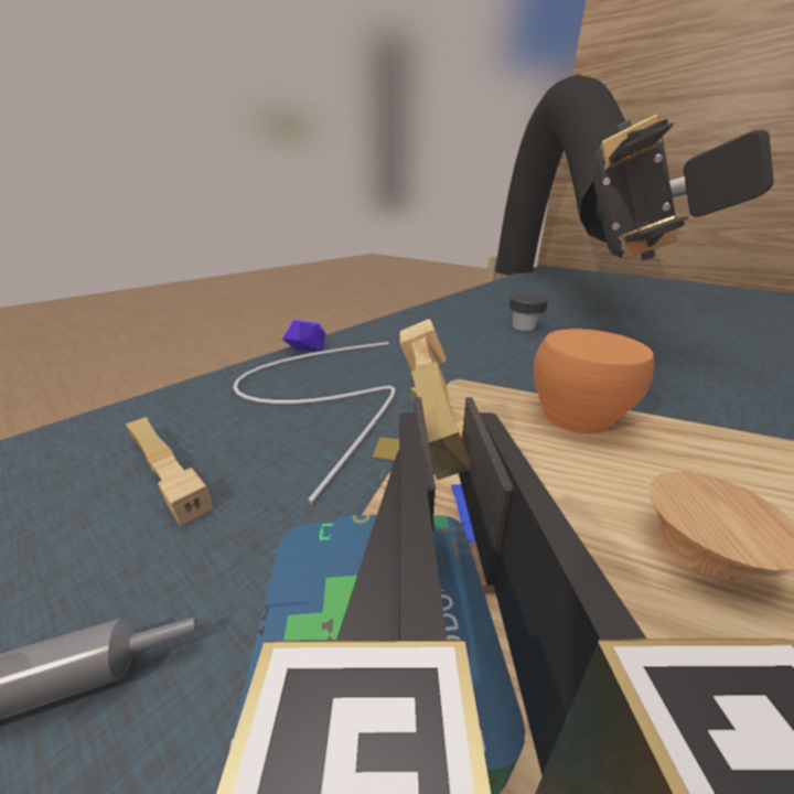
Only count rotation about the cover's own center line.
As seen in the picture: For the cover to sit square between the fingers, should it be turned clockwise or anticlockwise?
Clockwise
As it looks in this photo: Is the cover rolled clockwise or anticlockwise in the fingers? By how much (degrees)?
Anticlockwise, 24°
